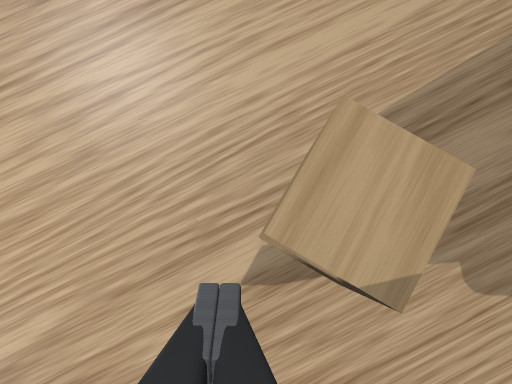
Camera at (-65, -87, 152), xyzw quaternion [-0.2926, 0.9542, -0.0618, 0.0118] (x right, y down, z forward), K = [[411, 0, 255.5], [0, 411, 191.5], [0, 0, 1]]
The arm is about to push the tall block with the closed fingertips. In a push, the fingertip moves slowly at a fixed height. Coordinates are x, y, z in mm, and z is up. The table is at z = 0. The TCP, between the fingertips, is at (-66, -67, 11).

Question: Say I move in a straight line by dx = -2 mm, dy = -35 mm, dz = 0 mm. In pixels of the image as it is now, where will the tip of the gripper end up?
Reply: (283, 214)

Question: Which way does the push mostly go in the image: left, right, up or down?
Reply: up

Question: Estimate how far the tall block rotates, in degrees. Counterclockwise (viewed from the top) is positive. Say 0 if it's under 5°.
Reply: -25

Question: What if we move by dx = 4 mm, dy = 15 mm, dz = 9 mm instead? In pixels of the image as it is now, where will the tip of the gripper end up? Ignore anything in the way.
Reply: (179, 334)
